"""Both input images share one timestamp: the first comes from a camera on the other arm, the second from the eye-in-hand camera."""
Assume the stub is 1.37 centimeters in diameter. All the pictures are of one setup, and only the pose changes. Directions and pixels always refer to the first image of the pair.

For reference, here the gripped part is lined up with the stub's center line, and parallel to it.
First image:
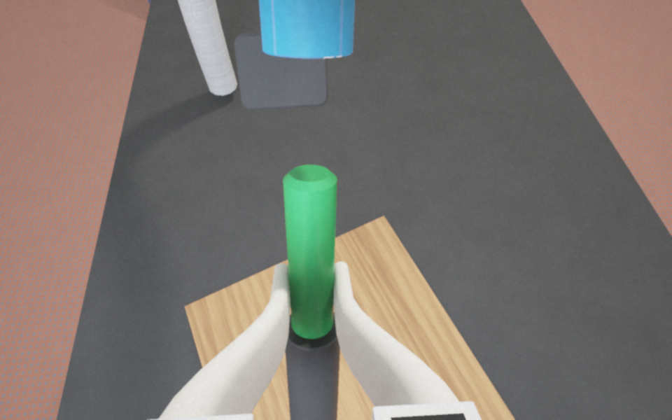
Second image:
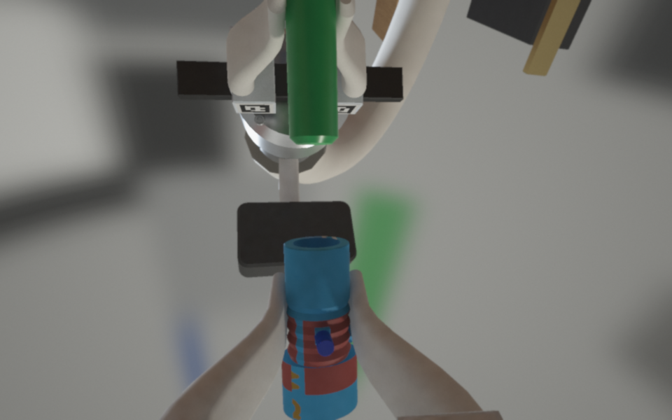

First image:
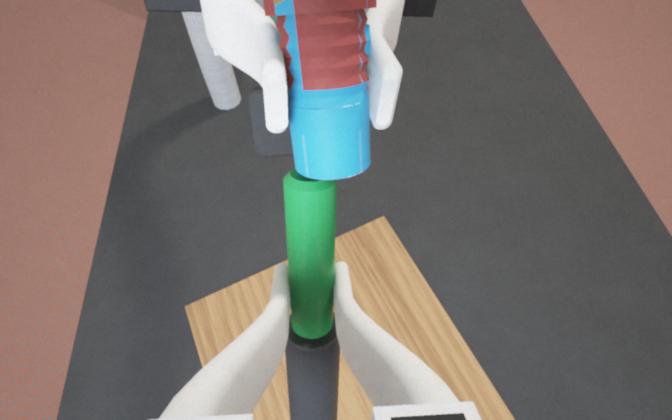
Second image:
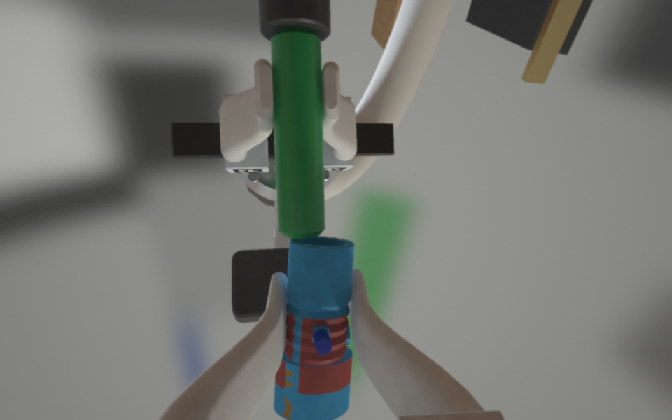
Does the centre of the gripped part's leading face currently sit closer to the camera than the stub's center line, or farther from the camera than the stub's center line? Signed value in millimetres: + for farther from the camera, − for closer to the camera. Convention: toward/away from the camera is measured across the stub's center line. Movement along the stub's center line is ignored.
1

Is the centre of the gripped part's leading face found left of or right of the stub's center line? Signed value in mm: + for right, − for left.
6

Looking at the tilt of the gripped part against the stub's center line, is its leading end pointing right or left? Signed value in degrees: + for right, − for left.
5.2
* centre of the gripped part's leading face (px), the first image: [332, 164]
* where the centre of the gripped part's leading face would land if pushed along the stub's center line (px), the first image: [332, 171]
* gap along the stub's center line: 2 mm

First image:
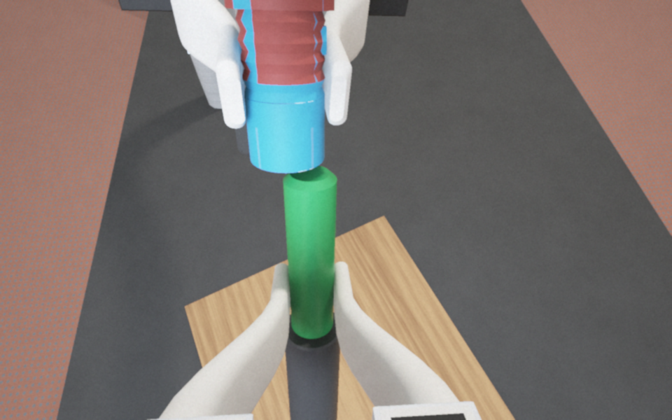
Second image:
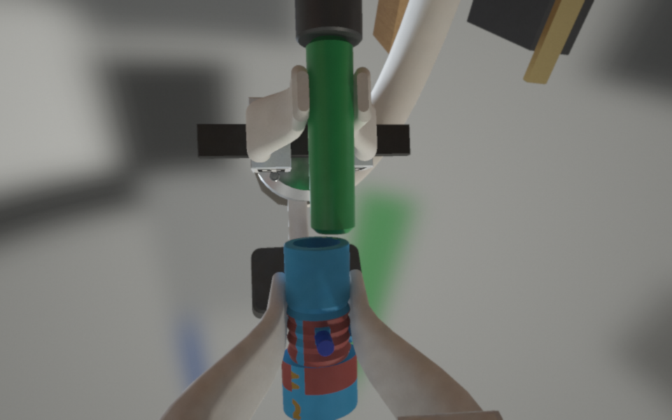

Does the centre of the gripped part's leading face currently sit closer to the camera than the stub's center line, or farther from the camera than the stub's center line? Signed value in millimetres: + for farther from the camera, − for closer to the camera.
5

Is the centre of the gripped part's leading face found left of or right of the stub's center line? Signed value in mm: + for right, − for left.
-6

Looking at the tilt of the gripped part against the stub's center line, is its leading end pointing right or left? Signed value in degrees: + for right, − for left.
0.0
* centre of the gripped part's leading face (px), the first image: [287, 158]
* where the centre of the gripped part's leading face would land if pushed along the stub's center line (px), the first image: [288, 165]
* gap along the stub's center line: 2 mm

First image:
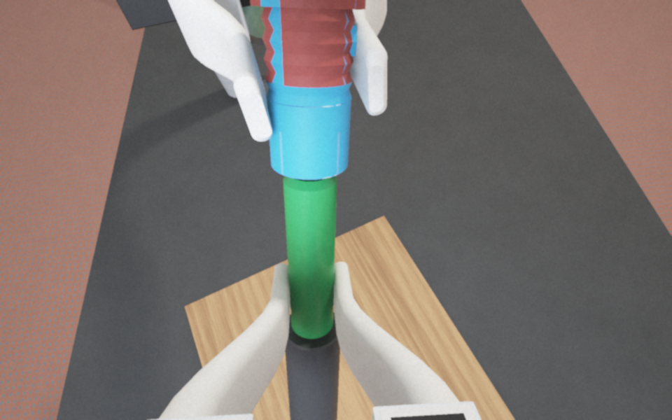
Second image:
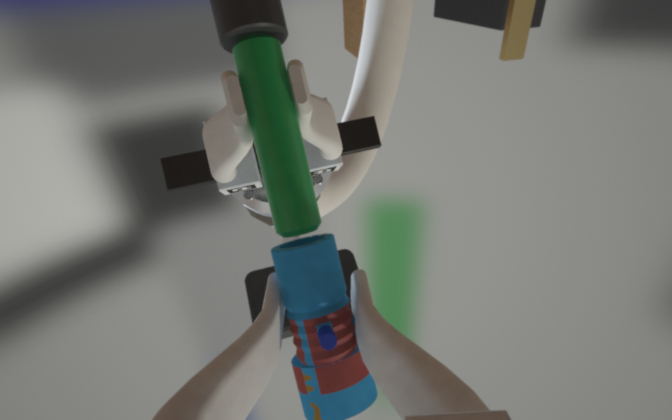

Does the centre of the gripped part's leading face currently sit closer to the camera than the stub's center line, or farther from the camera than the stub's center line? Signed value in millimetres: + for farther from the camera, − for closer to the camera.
0

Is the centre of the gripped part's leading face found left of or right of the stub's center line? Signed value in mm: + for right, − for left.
0

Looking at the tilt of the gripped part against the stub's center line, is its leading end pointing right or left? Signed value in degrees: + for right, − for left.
-0.4
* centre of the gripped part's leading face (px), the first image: [309, 163]
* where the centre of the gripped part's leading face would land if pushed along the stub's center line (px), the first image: [310, 172]
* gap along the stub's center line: 3 mm
